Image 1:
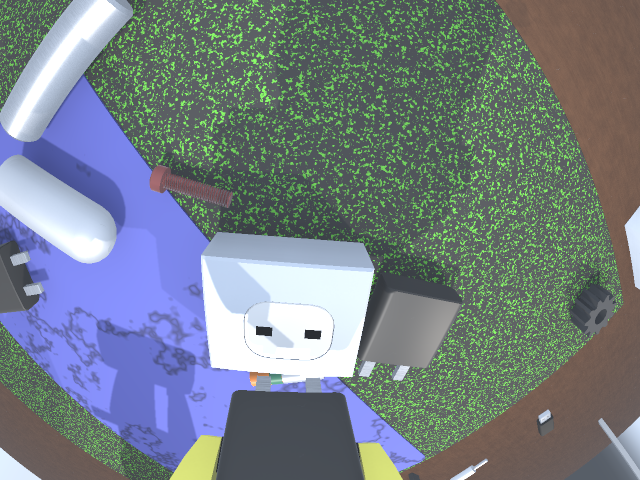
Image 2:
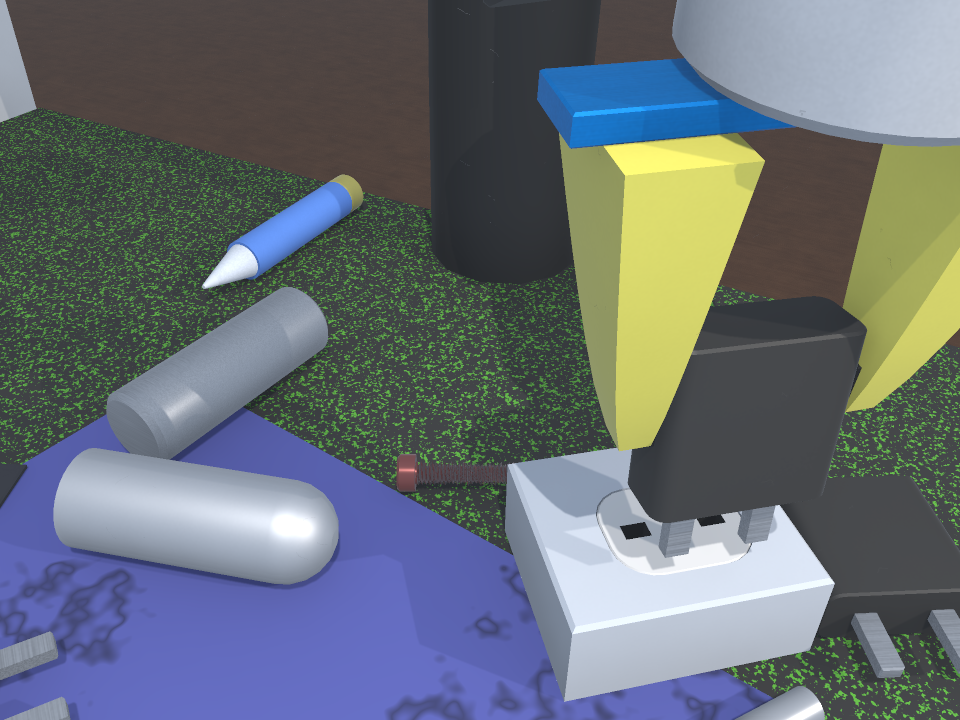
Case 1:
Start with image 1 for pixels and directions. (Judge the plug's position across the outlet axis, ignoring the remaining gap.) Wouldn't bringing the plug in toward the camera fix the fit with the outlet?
Yes
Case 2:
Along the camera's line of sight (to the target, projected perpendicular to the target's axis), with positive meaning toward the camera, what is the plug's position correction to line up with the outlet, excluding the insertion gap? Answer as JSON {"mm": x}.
{"mm": 18.5}
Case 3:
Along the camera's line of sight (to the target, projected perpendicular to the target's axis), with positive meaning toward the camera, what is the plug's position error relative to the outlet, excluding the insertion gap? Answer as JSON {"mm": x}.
{"mm": -18.5}
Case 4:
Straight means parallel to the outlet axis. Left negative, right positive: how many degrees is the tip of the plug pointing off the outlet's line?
-2°
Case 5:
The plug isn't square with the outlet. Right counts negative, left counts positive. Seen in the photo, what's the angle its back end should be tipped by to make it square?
2°
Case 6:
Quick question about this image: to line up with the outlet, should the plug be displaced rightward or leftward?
It should be displaced leftward.
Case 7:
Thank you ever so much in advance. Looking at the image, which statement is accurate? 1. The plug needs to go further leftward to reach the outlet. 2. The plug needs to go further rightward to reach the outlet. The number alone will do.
1
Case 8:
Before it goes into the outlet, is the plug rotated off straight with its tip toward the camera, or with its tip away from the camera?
It's rotated with its tip away from the camera.
